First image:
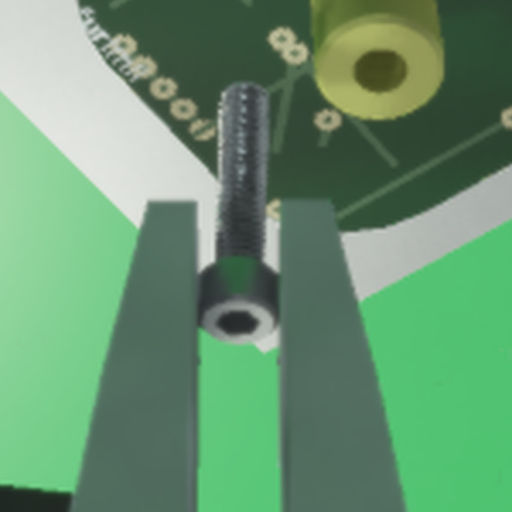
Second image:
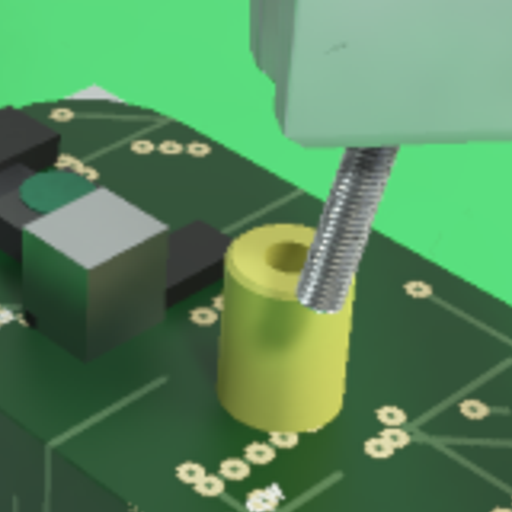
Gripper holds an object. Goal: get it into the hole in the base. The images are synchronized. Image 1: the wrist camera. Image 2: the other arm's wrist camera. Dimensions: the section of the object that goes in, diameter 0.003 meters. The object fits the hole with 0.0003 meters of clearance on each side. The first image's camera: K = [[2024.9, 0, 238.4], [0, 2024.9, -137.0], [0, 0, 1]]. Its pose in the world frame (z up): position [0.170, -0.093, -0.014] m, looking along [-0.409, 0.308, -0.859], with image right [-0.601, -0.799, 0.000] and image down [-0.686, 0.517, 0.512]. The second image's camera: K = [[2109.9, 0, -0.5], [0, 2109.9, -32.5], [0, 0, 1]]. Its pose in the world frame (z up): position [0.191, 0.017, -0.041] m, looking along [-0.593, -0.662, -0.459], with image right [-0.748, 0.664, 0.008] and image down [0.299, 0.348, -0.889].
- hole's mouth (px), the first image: (380, 71)
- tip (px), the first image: (245, 96)
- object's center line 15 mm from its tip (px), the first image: (238, 295)
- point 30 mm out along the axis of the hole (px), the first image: (415, 423)
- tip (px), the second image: (318, 299)
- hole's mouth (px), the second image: (290, 257)
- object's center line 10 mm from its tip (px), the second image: (367, 161)
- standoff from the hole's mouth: 3.0 mm
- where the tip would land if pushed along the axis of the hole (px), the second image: (314, 340)
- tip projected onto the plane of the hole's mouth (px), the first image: (244, 67)
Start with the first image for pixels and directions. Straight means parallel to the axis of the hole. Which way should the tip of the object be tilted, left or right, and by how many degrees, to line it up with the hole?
Left, 2 degrees
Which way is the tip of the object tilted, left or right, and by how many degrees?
Right, 2 degrees
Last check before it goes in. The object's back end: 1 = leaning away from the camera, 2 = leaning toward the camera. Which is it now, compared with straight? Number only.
1
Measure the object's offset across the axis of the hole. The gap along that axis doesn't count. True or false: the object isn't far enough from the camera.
True
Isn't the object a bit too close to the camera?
Yes
